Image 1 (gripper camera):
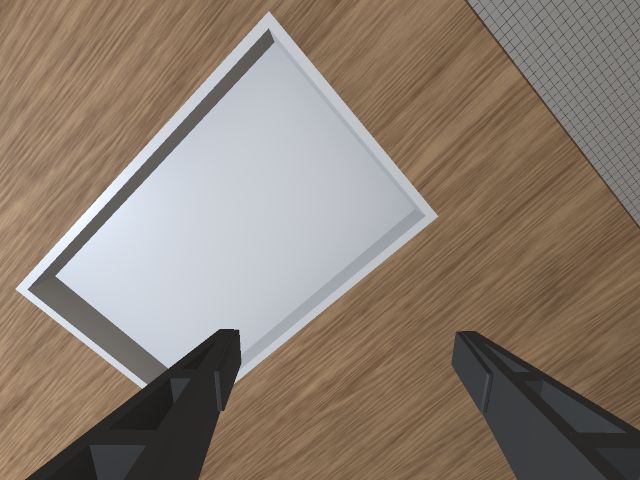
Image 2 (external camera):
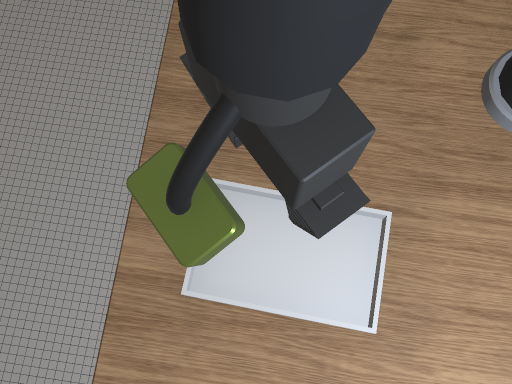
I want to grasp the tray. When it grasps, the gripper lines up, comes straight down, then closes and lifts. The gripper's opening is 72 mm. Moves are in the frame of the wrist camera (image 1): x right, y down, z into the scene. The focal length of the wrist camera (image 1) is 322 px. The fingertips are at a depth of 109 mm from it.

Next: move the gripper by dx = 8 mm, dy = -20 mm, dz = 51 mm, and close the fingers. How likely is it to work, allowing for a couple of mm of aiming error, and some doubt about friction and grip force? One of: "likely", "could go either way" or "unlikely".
likely

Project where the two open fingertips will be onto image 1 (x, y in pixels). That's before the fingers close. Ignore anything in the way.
(282, 272) and (427, 273)
